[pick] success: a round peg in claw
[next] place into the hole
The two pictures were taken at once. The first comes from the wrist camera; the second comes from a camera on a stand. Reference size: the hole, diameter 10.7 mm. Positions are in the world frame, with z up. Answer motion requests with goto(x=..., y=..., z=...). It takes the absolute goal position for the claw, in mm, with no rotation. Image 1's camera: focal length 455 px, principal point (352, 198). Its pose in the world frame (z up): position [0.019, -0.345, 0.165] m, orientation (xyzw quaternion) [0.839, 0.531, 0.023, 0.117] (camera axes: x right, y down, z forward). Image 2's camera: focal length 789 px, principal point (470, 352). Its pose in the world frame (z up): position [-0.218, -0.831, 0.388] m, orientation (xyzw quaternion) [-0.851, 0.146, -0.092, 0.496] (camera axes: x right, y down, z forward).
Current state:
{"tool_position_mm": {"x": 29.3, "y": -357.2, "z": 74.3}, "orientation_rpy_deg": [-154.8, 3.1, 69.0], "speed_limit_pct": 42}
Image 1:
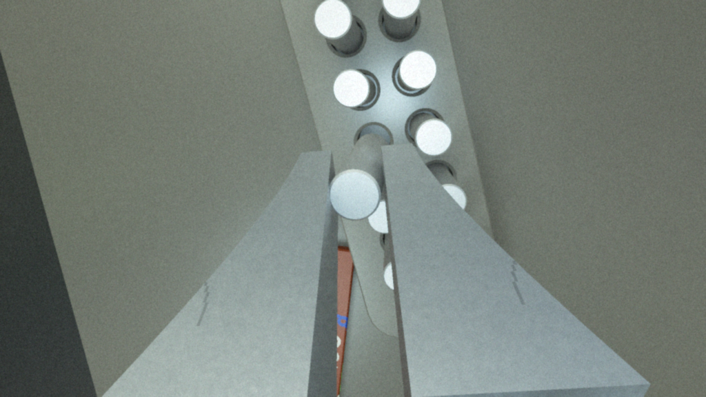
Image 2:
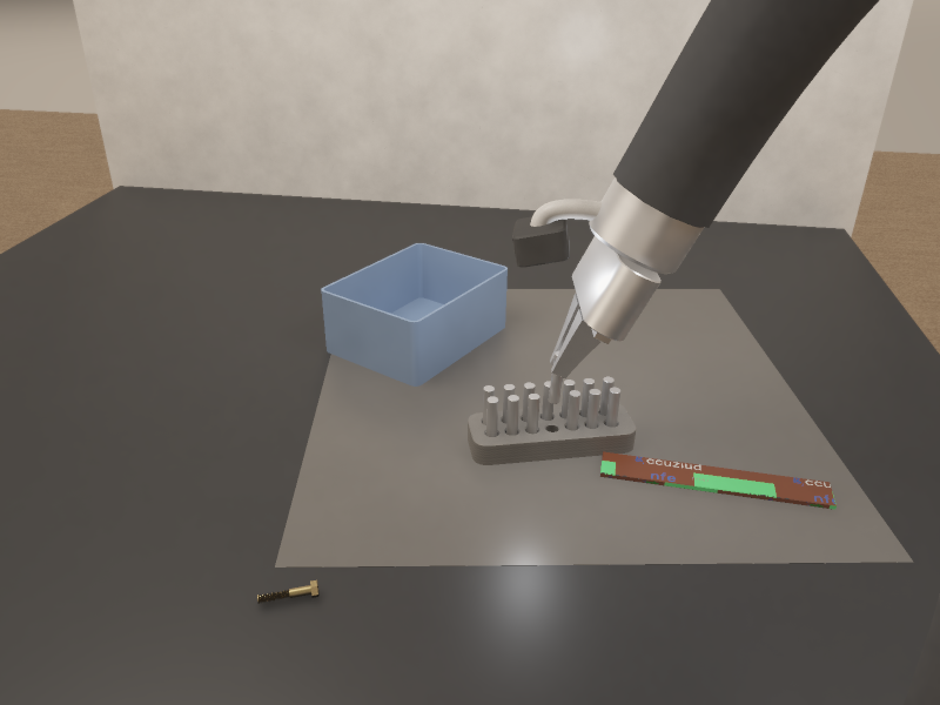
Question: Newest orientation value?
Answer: [-154.8, 3.1, 69.0]
